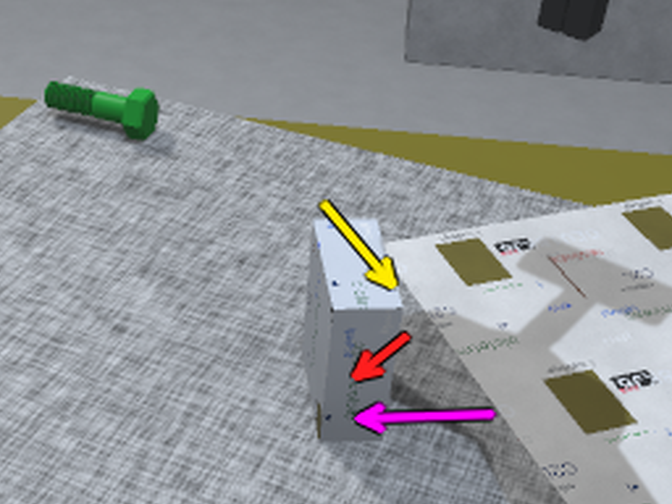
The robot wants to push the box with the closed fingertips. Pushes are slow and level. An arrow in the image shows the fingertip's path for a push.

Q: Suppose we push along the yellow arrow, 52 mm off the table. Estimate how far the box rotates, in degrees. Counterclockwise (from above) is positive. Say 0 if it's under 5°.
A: -37
